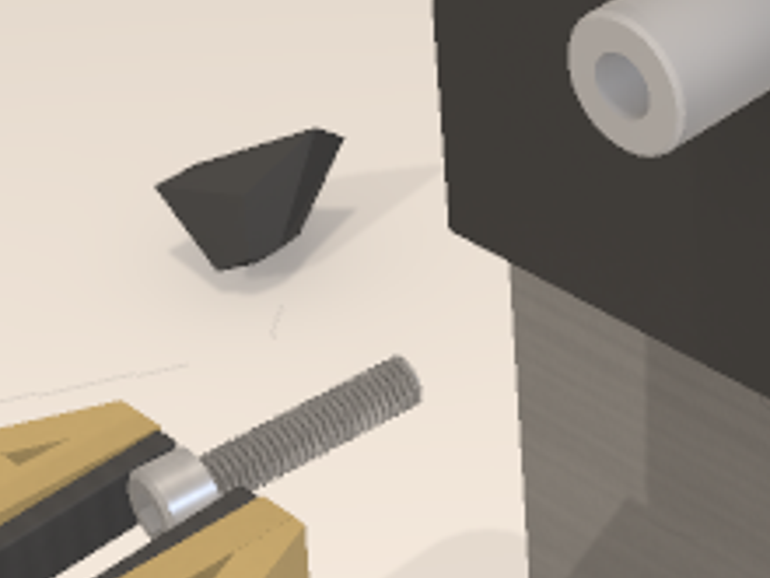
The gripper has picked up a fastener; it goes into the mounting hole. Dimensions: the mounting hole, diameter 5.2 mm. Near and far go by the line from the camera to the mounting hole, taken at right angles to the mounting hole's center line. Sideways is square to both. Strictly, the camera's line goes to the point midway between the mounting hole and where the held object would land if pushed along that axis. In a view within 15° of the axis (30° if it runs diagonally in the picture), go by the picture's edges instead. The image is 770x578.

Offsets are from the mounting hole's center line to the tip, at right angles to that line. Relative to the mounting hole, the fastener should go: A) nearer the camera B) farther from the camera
A
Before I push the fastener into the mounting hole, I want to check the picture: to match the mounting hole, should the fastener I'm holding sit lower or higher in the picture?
higher
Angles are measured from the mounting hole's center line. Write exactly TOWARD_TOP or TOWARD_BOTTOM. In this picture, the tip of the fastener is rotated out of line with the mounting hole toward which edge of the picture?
TOWARD_BOTTOM
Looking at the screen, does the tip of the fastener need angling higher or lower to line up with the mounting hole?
Higher
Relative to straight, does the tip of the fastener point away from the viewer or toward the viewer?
toward
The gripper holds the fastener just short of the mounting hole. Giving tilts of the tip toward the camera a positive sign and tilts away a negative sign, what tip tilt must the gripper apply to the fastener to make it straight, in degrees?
-7.8°
